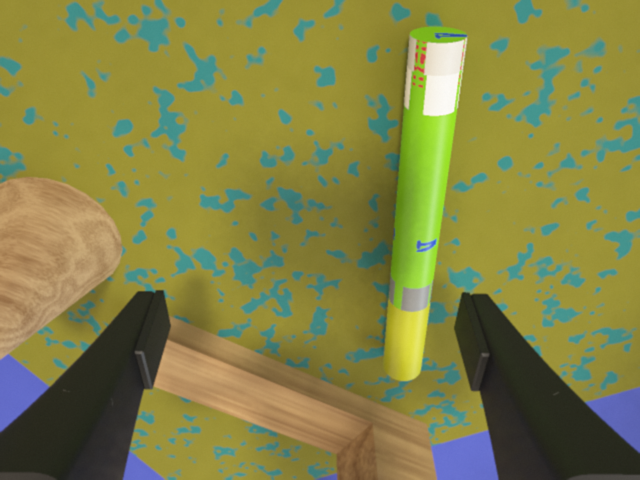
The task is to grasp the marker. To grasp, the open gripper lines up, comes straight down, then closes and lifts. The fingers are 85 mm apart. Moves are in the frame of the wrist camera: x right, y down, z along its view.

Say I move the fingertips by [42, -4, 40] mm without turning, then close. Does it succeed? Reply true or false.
false
